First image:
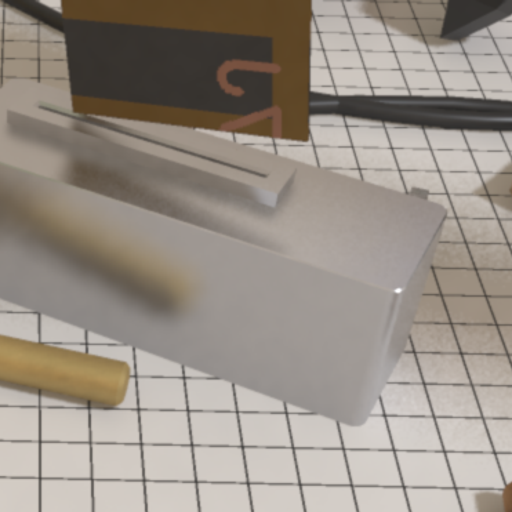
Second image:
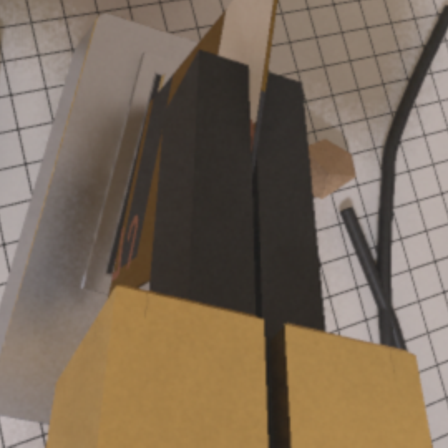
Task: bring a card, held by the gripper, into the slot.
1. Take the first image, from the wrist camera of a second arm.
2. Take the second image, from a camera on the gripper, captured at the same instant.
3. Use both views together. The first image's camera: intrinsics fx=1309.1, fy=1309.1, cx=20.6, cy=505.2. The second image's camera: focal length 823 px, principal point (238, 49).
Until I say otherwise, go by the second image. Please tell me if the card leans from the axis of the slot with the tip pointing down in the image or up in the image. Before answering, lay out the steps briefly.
Tip at (130, 198)
50 mm back along its center line: (195, 136)
If it were straight, that would be at (188, 177)
The difference has a component of 42.2 px up in the image
At about 4.92 px/mm, that's 42.2 / 4.92 = 8.6 mm
Its tail end leans asin(8.6 / 50) = 10° that way, so its tip points down in the image
Answer: down

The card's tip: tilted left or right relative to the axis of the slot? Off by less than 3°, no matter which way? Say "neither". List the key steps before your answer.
Tip at (130, 198)
50 mm back along its center line: (195, 136)
If it were straight, that would be at (188, 177)
The difference has a component of 8.0 px right
At about 4.71 px/mm, that's 8.0 / 4.71 = 1.7 mm
Its tail end leans asin(1.7 / 50) = 2° that way, so its tip points left
Answer: neither

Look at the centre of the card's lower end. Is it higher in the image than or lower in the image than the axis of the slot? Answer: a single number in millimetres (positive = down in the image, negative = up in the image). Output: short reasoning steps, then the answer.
Tip at (130, 198), slot at (135, 169)
Gap along the axis ≈ 5.8 mm
Pushed straight in, it lands at (125, 200)
Its miss has a component of 31.0 px down in the image
Scale that way ≈ 3.82 px/mm
Offset = 31.0 / 3.82 = 8.1 mm
Answer: 8.1

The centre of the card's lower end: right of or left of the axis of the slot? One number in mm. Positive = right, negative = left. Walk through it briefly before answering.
Tip at (130, 198), slot at (135, 169)
Gap along the axis ≈ 5.8 mm
Pushed straight in, it lands at (125, 200)
Its miss has a component of 9.4 px left
Scale that way ≈ 3.72 px/mm
Offset = 9.4 / 3.72 = 2.5 mm
Answer: -2.5

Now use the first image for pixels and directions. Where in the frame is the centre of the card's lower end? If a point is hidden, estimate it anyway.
(186, 126)

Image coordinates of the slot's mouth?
(148, 137)

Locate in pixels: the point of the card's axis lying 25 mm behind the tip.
(180, 10)

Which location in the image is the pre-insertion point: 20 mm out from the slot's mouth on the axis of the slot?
(158, 52)

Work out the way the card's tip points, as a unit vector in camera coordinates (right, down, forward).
[0.13, 0.73, 0.67]

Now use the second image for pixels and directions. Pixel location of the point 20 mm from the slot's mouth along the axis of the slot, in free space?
(155, 160)

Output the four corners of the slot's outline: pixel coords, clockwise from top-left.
(156, 75), (162, 77), (113, 271), (107, 270)

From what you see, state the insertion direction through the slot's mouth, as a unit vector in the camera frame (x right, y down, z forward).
[-0.35, 0.25, 0.90]

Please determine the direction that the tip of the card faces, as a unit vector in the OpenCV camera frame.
[-0.38, 0.41, 0.83]

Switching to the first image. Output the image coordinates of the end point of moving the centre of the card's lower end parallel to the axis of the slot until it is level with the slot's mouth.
(182, 150)
